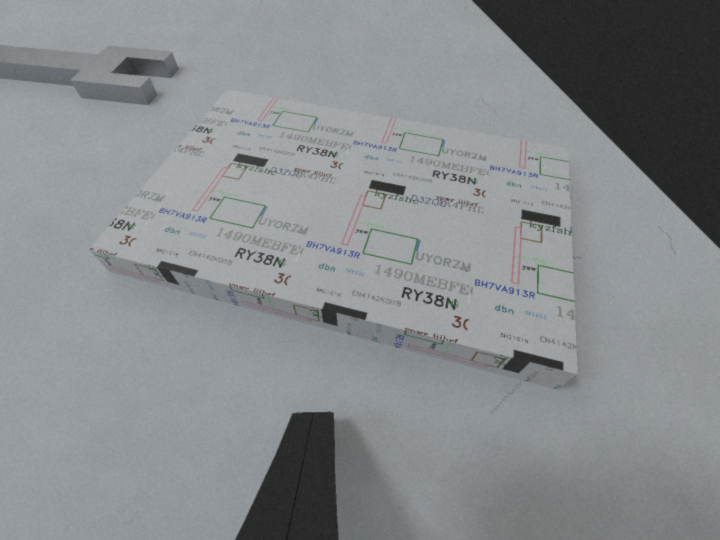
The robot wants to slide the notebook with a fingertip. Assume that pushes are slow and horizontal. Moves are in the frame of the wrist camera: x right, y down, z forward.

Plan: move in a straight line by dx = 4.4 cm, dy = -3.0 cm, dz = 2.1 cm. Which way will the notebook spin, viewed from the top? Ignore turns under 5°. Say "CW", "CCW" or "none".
CCW

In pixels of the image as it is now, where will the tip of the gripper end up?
(469, 293)
